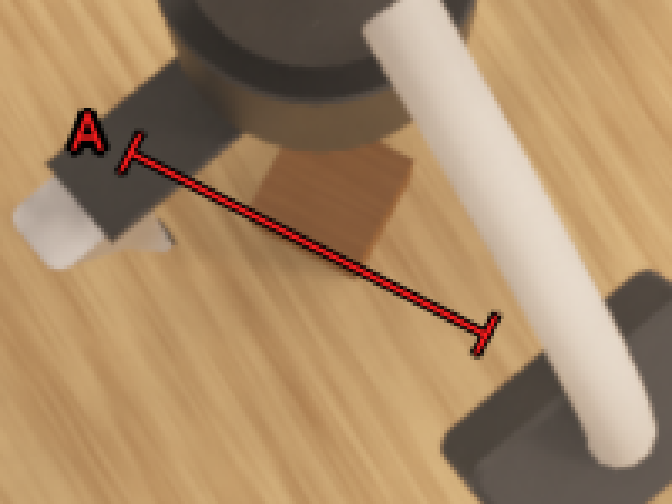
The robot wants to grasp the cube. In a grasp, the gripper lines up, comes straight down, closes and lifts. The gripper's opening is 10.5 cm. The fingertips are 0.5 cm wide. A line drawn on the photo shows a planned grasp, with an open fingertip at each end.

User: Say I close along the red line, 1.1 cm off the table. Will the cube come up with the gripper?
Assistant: Yes
